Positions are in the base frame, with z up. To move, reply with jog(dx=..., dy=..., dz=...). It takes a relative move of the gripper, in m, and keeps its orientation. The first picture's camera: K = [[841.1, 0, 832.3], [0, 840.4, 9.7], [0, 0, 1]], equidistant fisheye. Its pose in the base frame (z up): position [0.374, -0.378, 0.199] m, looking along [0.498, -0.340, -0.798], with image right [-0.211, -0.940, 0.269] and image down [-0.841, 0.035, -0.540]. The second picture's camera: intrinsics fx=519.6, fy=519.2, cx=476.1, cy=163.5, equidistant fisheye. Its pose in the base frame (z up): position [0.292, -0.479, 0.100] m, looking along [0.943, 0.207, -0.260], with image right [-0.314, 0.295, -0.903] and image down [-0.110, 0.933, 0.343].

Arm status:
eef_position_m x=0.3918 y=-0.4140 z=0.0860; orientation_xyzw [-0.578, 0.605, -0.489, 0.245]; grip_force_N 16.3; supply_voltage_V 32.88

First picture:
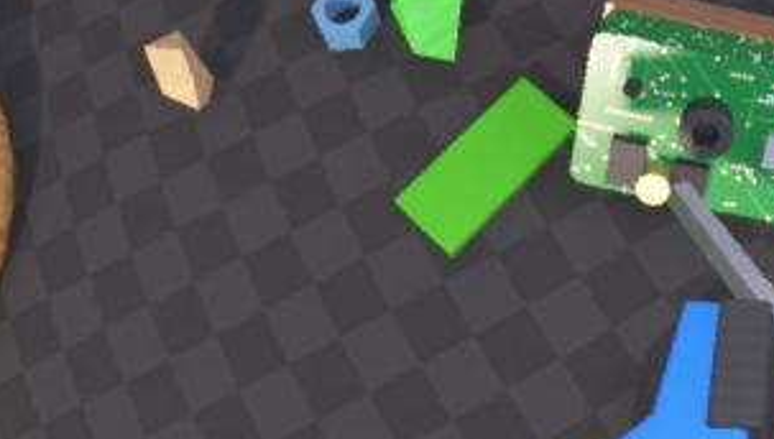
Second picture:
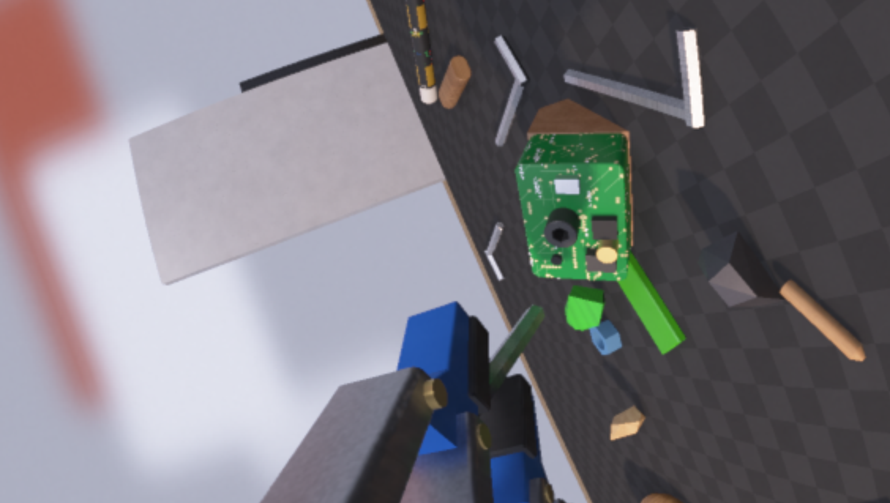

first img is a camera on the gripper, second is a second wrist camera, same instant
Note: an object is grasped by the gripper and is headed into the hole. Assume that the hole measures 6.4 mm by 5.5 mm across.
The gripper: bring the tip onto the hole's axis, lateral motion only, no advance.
jog(dx=-0.0024, dy=-0.0038, dz=-0.0013)
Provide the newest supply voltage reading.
32.88 V
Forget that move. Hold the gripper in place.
jog(dx=0.0000, dy=0.0000, dz=0.0000)
